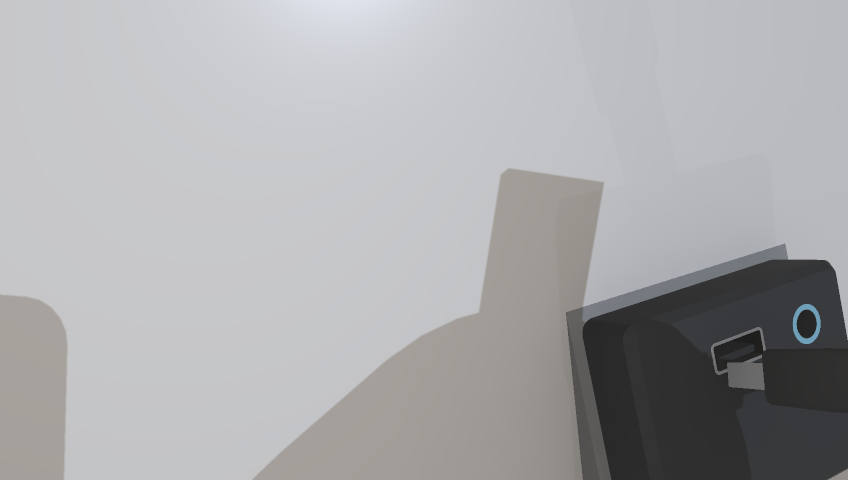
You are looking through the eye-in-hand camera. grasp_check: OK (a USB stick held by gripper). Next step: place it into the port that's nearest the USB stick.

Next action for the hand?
Swing the USB stick's tail end 5.8° down in the image and 18.2° away from the camera, pivoting on its tip. Turn it 16.0° counterclockwise, as seen from its tail end. Move the USB stick 3.9 mm up in the image and 3.1 mm toward the camera. Then guide it straight in.
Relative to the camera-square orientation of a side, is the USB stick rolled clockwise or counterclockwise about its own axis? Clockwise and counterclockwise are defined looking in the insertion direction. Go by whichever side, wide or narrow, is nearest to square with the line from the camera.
Counterclockwise
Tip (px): (757, 375)
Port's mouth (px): (739, 350)
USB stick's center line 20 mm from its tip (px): (838, 379)
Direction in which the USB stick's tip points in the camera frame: [-0.08, 0.19, 0.98]
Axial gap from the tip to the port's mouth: 2.1 mm
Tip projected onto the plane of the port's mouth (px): (748, 373)
